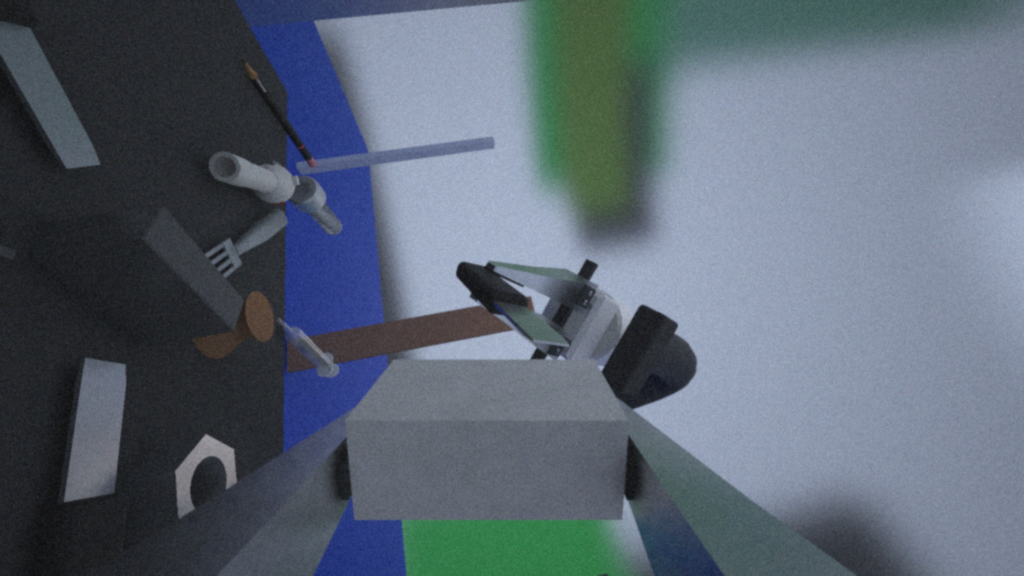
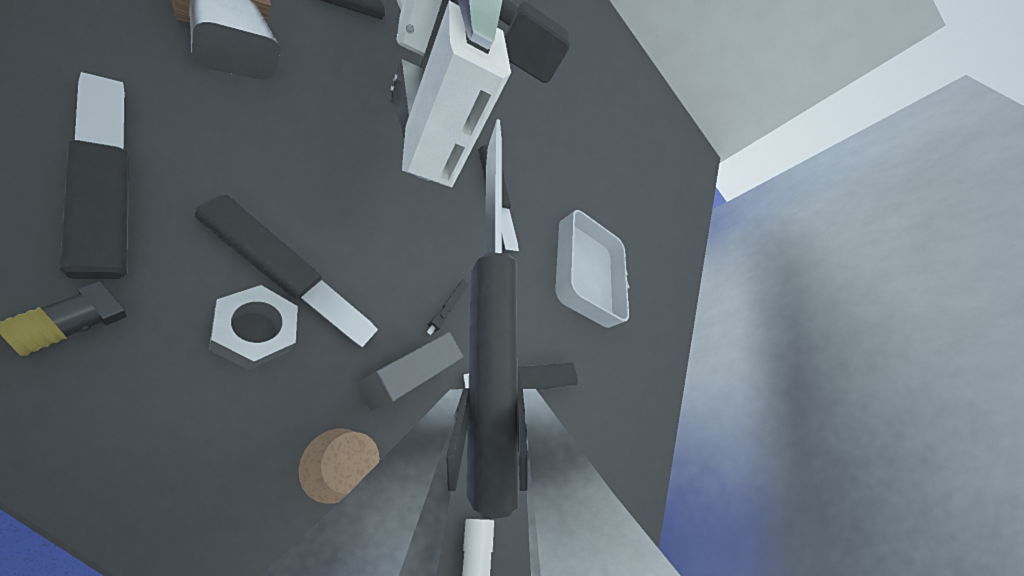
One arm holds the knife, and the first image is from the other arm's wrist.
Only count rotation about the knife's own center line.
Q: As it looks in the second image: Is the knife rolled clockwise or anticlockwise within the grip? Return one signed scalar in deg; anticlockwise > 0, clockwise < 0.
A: -14
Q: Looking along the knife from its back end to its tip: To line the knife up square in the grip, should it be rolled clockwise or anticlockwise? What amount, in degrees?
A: Anticlockwise, 14 deg
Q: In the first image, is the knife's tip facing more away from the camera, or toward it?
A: Toward
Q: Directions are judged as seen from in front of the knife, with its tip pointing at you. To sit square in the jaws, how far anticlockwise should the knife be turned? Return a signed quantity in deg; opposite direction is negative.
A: -14
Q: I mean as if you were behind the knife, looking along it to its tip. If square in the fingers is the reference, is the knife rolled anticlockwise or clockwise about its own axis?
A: Clockwise
